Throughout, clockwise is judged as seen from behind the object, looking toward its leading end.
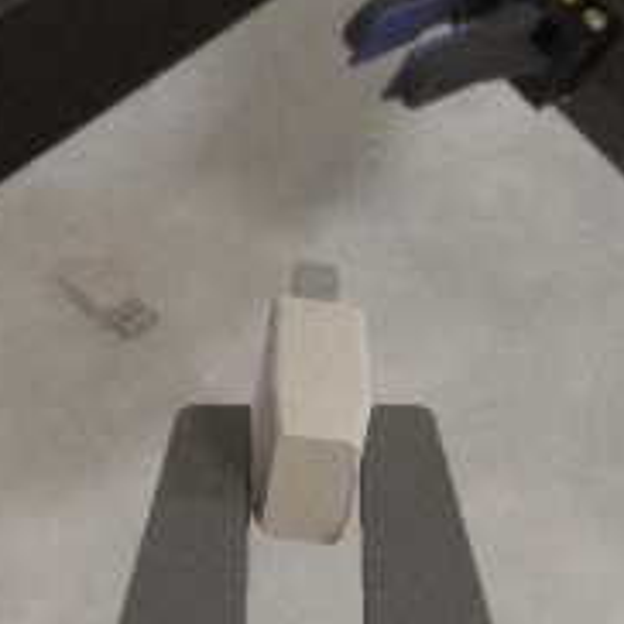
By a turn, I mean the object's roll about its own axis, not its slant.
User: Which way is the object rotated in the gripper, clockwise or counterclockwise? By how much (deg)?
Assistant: Clockwise, 9°
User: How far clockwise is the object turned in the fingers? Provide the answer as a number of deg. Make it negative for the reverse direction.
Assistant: +9
